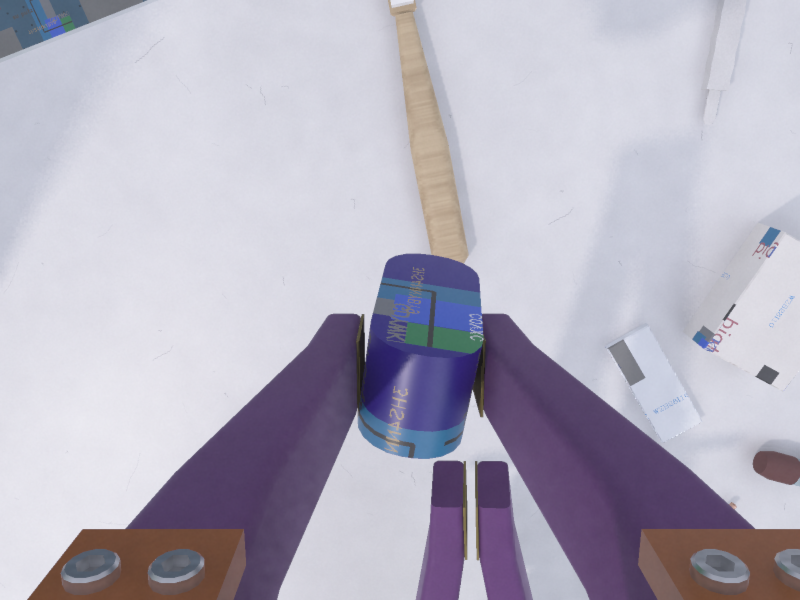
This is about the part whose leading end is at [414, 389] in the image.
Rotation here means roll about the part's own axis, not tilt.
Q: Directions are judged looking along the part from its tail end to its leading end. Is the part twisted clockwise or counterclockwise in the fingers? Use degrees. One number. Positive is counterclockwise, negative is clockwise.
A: -4
